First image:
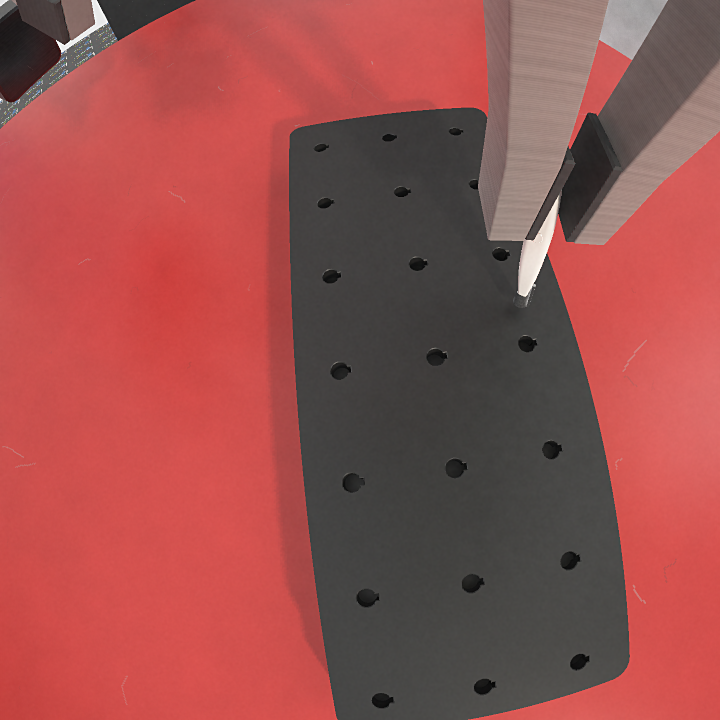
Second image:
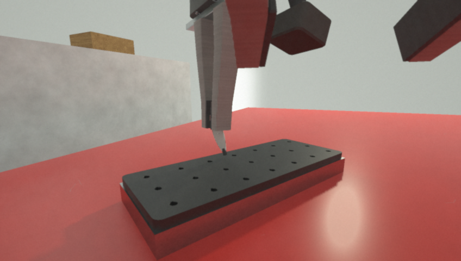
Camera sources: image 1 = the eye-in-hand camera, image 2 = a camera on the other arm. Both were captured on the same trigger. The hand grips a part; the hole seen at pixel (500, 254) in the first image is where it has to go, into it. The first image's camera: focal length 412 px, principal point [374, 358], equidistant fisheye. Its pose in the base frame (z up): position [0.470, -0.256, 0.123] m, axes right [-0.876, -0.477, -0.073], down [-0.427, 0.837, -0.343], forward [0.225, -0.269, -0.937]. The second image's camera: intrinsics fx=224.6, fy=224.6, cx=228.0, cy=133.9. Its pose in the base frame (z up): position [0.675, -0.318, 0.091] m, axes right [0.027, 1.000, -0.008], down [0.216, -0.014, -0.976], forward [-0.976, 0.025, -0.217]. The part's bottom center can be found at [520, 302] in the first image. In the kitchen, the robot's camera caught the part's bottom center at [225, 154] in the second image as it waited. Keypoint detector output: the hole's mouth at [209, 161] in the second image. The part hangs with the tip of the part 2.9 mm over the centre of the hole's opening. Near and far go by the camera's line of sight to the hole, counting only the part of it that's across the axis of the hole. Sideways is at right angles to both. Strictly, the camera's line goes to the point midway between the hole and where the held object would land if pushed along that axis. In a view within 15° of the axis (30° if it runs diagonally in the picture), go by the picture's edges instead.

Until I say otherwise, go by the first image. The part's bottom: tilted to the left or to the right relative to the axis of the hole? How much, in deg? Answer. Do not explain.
Right, 6 deg
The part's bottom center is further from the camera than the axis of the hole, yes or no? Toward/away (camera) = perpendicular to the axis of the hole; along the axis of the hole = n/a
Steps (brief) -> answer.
The first image: bottom at [520, 302], hole at [500, 254]
The second image: bottom at [225, 154], hole at [209, 161]
Let g be the gap along the axis, d the offset away from the first image's camera, and s the offset to the right in the first image
s ≈ 10.5 mm
In the first image it looks -10.7 mm out along the axis: 0.6 g + 0.8 d - 0.06 s = -10.7
In the second image it looks 6.0 mm out along the axis: 0.94 g + 0.02 d + 0.33 s = 6.0
Solving: g = 3.0 mm, d = -14.8 mm
Answer: No
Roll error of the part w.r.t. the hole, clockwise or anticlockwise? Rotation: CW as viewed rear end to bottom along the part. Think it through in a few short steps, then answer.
Across its bottom, its midline runs from [511, 299] to [528, 306]
Matched to the hole, that would run from [512, 303] to [527, 302]
So it's rolled about 36° clockwise
Answer: Clockwise
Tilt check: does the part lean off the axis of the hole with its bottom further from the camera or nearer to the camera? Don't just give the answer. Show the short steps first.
If it were straight, the part would be seen about 32° from end-on
It's seen about 48° from end-on
Its rear end leans 48 - 32 = 16° further from the camera, so its bottom points nearer to the camera
Answer: Nearer
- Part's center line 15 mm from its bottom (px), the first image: [532, 260]
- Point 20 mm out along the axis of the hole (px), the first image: [514, 211]
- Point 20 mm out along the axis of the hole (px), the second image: [209, 140]
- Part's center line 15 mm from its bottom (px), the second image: [220, 140]
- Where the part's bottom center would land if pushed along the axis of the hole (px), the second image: [225, 157]
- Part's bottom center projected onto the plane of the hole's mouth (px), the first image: [517, 307]
